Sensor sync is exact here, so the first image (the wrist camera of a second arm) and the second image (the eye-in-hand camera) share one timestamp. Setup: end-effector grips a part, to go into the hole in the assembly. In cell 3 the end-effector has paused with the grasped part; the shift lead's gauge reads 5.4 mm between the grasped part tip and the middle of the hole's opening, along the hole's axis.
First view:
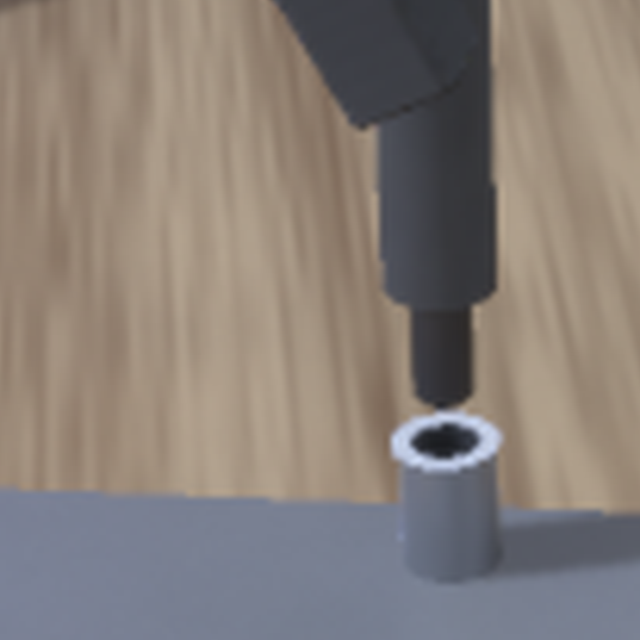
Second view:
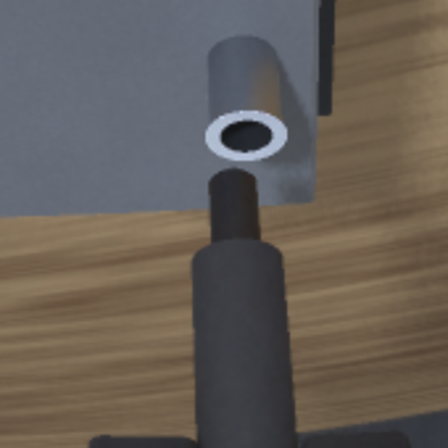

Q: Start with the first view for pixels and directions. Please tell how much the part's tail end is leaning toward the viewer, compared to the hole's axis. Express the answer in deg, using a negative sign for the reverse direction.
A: -1
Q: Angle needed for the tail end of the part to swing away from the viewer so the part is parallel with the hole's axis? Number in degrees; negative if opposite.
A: -1
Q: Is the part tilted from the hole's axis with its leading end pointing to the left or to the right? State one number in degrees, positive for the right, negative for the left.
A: -1
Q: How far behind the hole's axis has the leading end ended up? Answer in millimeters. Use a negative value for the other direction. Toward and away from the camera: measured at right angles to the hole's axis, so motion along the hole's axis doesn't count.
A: -1.9
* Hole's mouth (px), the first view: (445, 441)
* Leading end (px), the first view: (444, 398)
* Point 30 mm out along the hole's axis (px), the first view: (425, 128)
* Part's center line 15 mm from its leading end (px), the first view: (438, 241)
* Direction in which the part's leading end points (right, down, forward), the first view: [-0.02, 0.81, 0.59]
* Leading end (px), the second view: (232, 177)
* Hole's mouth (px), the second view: (246, 136)
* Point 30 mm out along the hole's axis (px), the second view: (257, 373)
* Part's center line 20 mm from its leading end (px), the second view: (241, 336)
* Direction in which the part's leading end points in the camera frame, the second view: [-0.02, -0.73, 0.68]
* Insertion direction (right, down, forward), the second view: [0.00, -0.72, 0.70]
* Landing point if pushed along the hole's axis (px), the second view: (230, 139)
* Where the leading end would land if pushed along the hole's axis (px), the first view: (447, 452)
